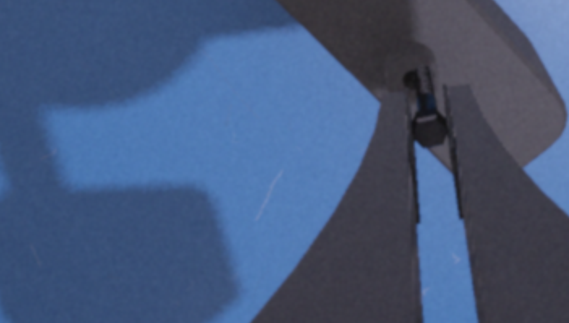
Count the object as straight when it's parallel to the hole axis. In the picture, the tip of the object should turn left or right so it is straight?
left

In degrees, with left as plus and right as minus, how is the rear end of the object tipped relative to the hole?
+3°

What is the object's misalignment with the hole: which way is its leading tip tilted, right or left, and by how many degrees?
Right, 3 degrees

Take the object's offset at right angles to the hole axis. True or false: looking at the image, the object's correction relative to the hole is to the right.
False

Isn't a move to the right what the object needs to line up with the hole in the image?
No

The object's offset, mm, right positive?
2.5 mm

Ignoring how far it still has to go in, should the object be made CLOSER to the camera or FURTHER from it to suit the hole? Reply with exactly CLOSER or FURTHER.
FURTHER
